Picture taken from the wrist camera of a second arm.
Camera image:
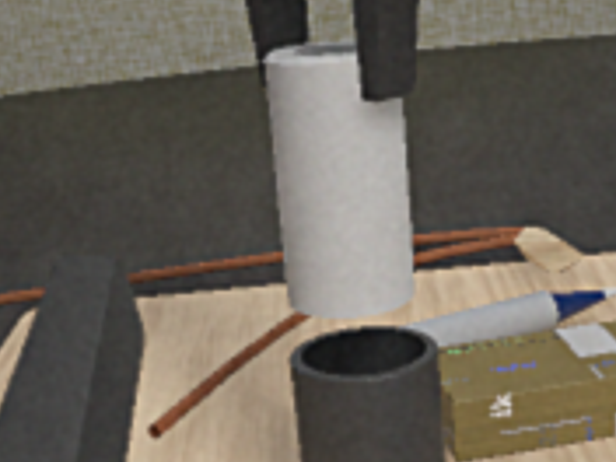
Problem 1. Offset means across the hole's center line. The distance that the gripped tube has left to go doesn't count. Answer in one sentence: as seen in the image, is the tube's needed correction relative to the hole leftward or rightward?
Its needed correction is rightward.

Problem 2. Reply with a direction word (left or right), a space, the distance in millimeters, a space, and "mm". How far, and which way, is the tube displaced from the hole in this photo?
left 2.0 mm
